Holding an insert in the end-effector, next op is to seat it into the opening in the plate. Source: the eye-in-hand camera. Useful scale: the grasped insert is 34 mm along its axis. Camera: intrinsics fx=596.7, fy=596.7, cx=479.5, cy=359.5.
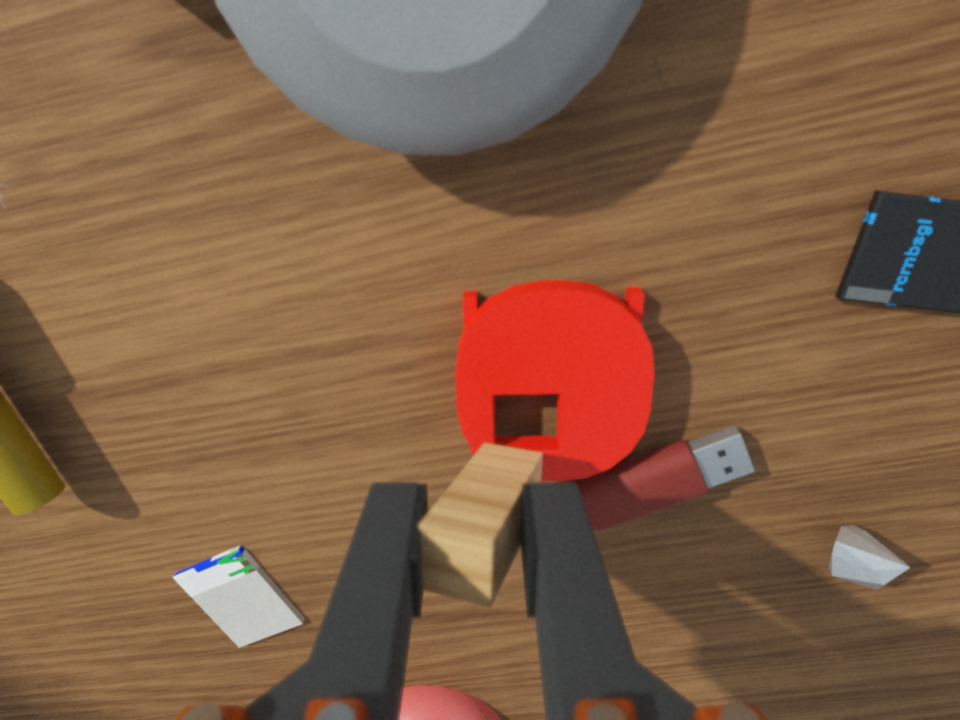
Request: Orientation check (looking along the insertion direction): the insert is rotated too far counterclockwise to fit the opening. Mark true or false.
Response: False
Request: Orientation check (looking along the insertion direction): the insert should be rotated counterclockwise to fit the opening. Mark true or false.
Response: True
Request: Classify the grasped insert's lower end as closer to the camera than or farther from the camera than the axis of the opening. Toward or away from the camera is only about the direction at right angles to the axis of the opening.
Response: Farther
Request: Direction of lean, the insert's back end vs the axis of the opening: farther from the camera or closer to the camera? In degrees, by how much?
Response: Closer, 8°
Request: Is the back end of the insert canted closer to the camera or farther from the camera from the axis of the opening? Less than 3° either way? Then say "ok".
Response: Closer
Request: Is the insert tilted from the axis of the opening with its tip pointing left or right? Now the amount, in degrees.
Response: Right, 17°
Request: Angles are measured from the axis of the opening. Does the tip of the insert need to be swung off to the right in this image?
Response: No.
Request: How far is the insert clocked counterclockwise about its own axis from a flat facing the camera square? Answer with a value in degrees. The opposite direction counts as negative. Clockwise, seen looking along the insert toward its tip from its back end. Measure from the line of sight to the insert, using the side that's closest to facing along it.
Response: 26
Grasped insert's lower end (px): [511, 474]
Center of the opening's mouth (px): [526, 423]
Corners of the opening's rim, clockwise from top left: [493, 395], [560, 394], [559, 451], [494, 451]
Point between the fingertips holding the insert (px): [474, 511]
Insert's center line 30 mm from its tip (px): [462, 553]
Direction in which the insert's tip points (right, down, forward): [0.33, -0.29, 0.90]
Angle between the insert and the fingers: 21°
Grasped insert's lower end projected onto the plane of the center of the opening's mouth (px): [511, 450]
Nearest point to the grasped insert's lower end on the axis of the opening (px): [528, 447]
